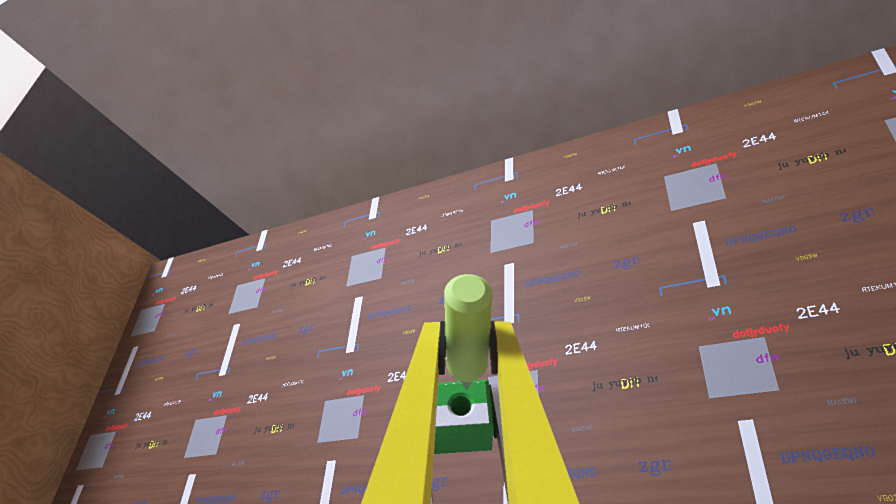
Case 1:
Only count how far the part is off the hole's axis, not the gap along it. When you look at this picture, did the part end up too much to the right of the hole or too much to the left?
right
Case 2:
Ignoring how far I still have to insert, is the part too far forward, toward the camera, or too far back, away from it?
It's too far back.
